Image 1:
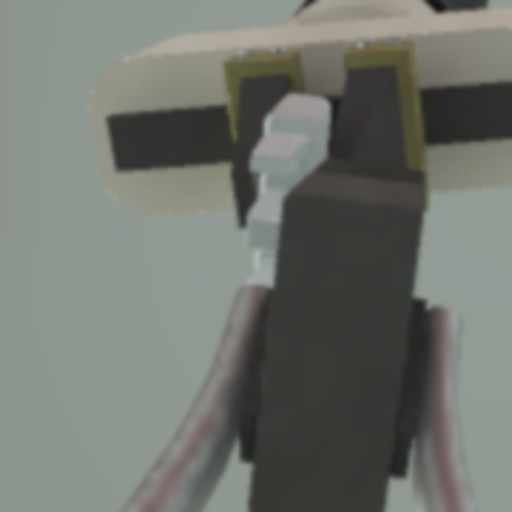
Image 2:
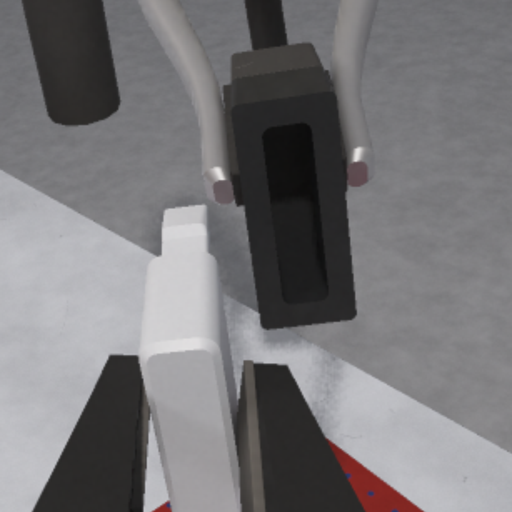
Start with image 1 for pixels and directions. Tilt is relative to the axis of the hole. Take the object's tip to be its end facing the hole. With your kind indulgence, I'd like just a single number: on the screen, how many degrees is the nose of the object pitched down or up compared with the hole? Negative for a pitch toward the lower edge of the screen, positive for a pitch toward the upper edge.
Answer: -8°
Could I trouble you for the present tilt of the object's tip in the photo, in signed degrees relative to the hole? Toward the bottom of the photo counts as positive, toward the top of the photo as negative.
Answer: +8°
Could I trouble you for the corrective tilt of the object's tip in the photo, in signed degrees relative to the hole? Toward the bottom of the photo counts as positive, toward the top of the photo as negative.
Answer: -8°
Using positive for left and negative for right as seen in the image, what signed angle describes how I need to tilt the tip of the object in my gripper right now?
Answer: -2°
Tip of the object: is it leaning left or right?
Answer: Left.
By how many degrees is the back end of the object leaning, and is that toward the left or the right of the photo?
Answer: 2°, toward the right.
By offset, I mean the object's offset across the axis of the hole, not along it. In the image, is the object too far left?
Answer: Yes
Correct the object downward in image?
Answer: Yes
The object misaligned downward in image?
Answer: No
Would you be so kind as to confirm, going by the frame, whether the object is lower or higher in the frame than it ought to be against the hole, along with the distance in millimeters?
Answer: Higher, 7.5 mm
